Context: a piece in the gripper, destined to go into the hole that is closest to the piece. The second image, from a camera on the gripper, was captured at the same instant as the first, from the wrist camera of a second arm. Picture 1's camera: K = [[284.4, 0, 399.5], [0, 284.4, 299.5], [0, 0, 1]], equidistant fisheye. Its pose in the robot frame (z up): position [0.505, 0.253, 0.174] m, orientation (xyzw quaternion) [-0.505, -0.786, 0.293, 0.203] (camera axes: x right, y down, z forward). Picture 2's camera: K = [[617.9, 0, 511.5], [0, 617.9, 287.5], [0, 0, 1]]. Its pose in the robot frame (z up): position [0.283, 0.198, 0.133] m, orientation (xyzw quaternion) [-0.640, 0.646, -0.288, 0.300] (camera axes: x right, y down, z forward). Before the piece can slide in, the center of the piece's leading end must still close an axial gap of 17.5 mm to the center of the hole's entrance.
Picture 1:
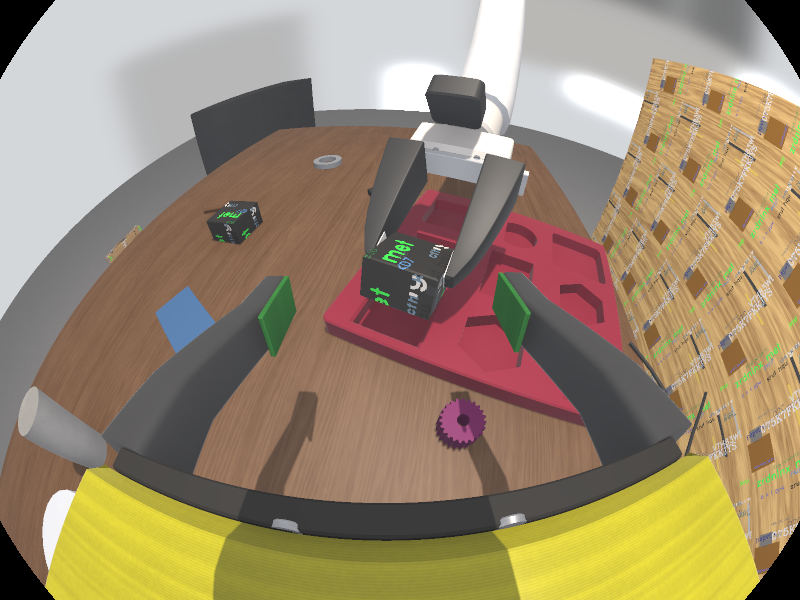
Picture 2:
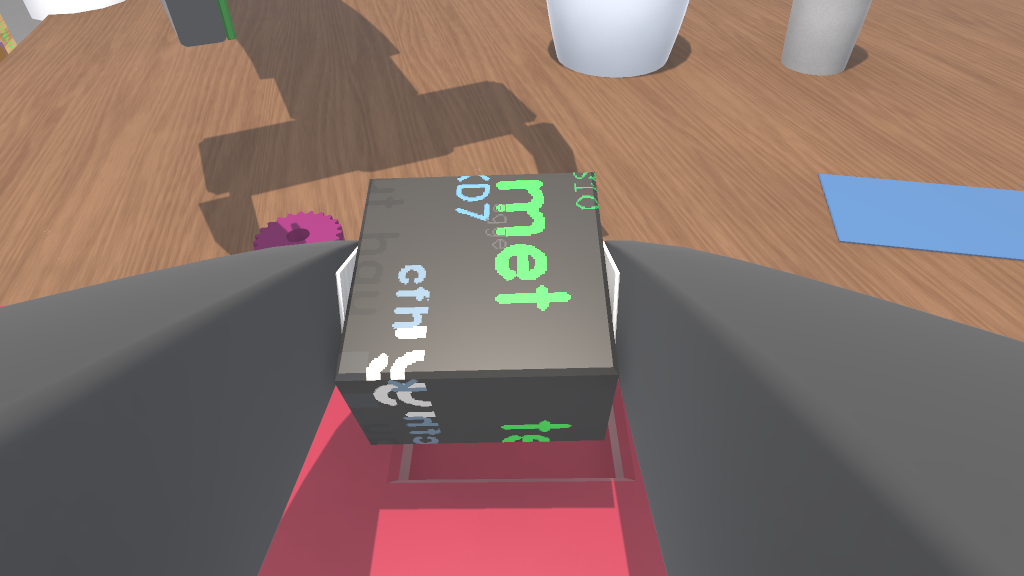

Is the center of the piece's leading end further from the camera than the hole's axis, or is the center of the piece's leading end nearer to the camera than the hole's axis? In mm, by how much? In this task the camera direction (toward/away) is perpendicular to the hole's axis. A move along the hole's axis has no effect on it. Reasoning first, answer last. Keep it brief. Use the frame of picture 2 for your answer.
Picture 2: leading end at (489, 343), hole at (510, 385)
Picture 1: leading end at (406, 290), hole at (398, 307)
Let g be the gap along the axis, d the offset away from picture 2's camera, and s the offset to the right in picture 2
s ≈ -4.6 mm
In picture 2 it looks 9.4 mm out along the axis: 0.65 g + 0.76 d + 0.02 s = 9.4
In picture 1 it looks 11.8 mm out along the axis: 0.65 g - 0.72 d + 0.26 s = 11.8
Solving: g = 17.4 mm, d = -2.4 mm
Answer: 2.4 mm nearer
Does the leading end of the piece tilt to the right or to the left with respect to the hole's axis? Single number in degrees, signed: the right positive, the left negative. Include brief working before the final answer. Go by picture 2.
Leading end at (489, 343)
20 mm back along its center line: (482, 292)
If it were straight, that would be at (484, 274)
The difference has a component of 2.9 px to the left
At about 5.01 px/mm, that's 2.9 / 5.01 = 0.6 mm
Its top leans asin(0.6 / 20) = 2° that way, so its leading end points to the right
Answer: +2
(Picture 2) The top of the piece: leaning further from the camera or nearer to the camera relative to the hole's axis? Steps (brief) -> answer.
Leading end at (489, 343)
20 mm back along its center line: (482, 292)
If it were straight, that would be at (484, 274)
The difference has a component of 15.1 px nearer to the camera
At about 3.24 px/mm, that's 15.1 / 3.24 = 4.7 mm
Its top leans asin(4.7 / 20) = 14° that way, so its leading end points further from the camera
Answer: Nearer
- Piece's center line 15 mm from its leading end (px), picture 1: (410, 271)
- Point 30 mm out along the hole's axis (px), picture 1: (399, 277)
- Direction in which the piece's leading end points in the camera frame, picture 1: [-0.14, 0.80, 0.58]
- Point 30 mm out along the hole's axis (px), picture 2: (508, 293)
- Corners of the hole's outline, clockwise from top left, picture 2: (422, 317), (600, 315), (624, 472), (396, 474)
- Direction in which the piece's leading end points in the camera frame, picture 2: [0.04, 0.58, 0.81]
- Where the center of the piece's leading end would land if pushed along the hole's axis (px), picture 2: (492, 394)
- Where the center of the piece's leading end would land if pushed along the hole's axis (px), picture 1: (405, 307)
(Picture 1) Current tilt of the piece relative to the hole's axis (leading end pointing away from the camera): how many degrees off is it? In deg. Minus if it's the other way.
-12
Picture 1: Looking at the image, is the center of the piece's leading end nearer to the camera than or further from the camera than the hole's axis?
Further
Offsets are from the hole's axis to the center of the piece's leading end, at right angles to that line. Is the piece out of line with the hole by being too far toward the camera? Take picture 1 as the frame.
No
